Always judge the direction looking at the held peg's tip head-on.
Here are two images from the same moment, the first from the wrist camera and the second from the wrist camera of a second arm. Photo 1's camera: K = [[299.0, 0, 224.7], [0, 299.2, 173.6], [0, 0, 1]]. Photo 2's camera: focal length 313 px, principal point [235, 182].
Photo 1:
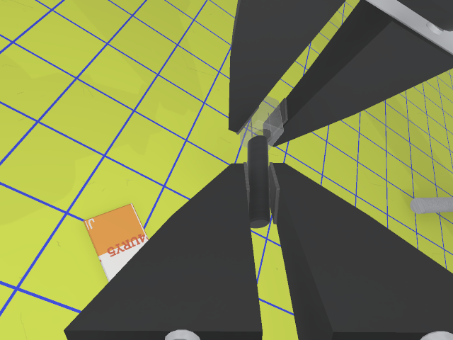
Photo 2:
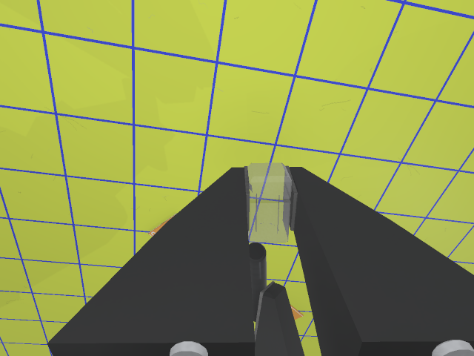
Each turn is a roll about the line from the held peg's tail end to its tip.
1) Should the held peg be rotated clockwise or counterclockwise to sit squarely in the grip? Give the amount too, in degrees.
clockwise, 28°

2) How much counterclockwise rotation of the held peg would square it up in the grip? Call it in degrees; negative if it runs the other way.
-28
